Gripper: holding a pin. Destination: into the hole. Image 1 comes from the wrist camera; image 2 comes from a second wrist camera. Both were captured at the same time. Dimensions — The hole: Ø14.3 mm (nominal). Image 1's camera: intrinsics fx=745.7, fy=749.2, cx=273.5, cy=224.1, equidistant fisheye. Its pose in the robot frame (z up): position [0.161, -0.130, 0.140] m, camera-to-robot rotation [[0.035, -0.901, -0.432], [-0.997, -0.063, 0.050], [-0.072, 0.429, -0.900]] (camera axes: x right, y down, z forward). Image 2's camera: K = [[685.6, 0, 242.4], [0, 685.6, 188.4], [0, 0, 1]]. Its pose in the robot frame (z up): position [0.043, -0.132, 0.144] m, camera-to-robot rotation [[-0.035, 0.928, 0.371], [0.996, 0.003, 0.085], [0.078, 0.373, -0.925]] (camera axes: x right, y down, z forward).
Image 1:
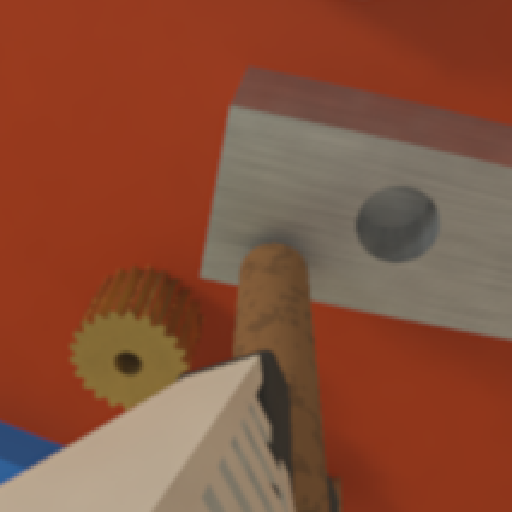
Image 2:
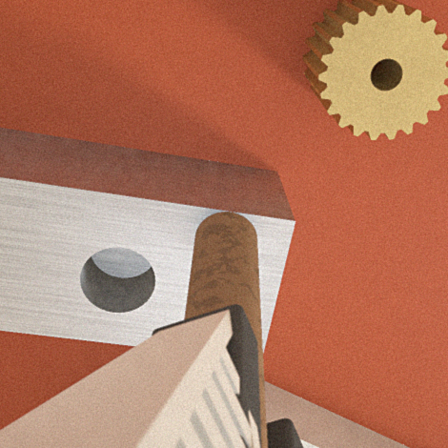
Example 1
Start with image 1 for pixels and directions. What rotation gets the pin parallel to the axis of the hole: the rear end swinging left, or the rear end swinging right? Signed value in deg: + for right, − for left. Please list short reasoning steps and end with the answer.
Leading end at (273, 274)
20 mm back along its center line: (274, 337)
If it were straight, that would be at (264, 340)
The difference has a component of 10.3 px right
At about 6.77 px/mm, that's 10.3 / 6.77 = 1.5 mm
Its rear end leans asin(1.5 / 20) = 4° that way, so its leading end points left
Final answer: -4
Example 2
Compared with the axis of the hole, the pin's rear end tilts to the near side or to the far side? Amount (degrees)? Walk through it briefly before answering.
Leading end at (273, 274)
20 mm back along its center line: (274, 337)
If it were straight, that would be at (264, 340)
The difference has a component of 3.1 px to the near side
At about 5.64 px/mm, that's 3.1 / 5.64 = 0.5 mm
Its rear end leans asin(0.5 / 20) = 1° that way, so its leading end points to the far side
Final answer: 1 degree to the near side
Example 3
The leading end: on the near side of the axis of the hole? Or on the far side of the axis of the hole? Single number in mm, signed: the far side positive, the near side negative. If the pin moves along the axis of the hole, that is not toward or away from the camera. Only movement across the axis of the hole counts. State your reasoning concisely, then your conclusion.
Image 1: leading end at (273, 274), hole at (398, 225)
Image 2: leading end at (226, 239), hole at (118, 280)
Let g be the gap along the axis, d the offset away from image 1's camera, and s the offset to the right in image 1
s ≈ -21.0 mm
In image 1 it looks 4.4 mm out along the axis: 0.44 g + 0.88 d + 0.17 s = 4.4
In image 2 it looks -10.5 mm out along the axis: 0.5 g - 0.84 d + 0.23 s = -10.5
Solving: g = 2.1 mm, d = 8.0 mm
Final answer: 8.0
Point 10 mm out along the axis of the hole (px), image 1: (403, 253)
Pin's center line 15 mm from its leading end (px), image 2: (224, 282)
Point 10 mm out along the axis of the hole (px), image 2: (112, 308)
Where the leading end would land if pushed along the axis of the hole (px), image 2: (225, 234)
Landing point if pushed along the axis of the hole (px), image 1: (274, 268)
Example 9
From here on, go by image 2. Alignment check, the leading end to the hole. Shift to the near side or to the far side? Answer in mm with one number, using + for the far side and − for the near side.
10.4
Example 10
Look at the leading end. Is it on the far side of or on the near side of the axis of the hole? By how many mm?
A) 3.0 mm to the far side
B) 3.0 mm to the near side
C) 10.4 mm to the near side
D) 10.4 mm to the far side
C
